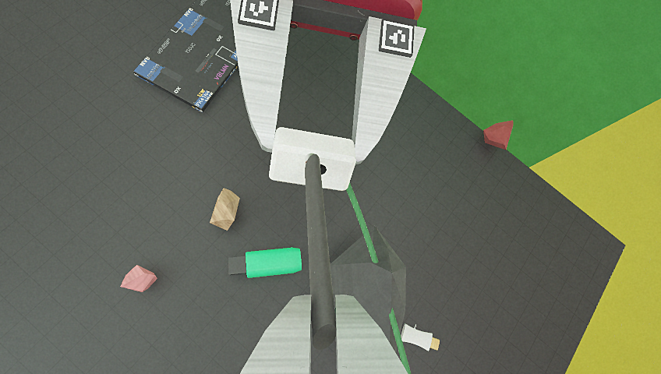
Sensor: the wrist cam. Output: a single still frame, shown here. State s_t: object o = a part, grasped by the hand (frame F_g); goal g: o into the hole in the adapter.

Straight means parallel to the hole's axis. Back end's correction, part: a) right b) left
b
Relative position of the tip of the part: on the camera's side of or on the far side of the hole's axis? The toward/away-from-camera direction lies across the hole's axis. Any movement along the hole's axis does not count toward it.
Camera's side
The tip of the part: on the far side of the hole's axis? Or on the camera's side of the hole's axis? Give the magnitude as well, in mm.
Camera's side, 7 mm
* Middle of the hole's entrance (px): (319, 169)
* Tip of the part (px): (311, 158)
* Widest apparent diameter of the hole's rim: 13 px
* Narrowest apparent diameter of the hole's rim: 11 px
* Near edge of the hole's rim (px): (319, 164)
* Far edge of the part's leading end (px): (311, 163)
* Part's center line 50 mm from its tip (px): (318, 248)
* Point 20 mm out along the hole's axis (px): (319, 199)
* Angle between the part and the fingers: 4°
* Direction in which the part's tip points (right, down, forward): [-0.08, -0.65, 0.76]
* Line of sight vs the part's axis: 36°
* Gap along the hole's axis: 2 mm
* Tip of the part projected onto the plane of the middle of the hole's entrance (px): (311, 156)
